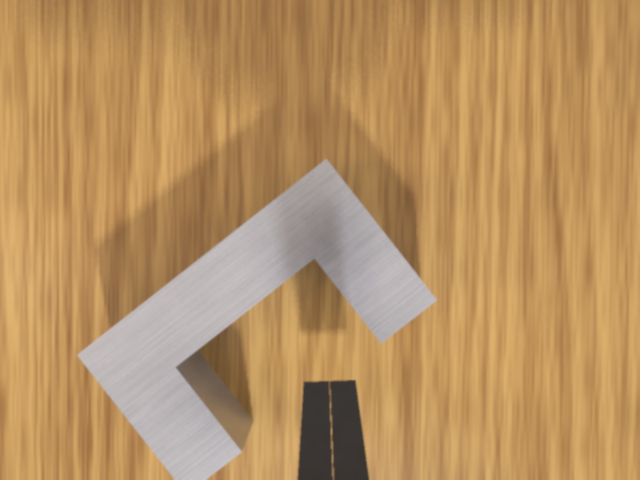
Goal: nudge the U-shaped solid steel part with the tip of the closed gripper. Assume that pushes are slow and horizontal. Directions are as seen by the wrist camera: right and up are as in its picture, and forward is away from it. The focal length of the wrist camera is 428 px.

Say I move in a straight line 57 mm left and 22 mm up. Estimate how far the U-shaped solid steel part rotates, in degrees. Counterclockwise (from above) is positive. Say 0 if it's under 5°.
-28

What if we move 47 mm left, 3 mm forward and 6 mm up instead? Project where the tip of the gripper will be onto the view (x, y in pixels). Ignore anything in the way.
(165, 370)

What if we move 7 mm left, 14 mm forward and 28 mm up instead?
(305, 289)
